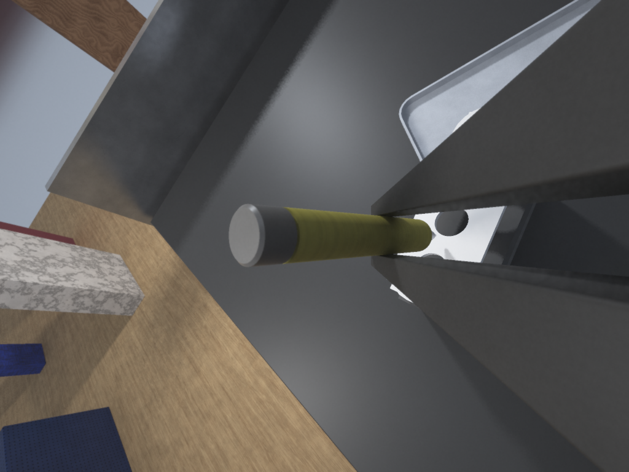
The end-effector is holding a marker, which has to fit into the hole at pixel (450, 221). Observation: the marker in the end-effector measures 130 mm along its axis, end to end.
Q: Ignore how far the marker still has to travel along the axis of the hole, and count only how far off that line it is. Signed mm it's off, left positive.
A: 8.8 mm

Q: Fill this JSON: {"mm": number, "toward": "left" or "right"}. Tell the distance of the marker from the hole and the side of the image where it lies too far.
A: {"mm": 8.8, "toward": "left"}

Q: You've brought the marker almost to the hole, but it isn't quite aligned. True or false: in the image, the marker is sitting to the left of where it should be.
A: True

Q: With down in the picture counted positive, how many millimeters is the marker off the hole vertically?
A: 10.0 mm

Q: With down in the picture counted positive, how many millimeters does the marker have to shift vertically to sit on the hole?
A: -10.0 mm

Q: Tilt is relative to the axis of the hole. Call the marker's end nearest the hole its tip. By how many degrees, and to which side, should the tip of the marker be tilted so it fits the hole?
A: 6° to the left

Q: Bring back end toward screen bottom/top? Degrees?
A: Toward screen top, 20°
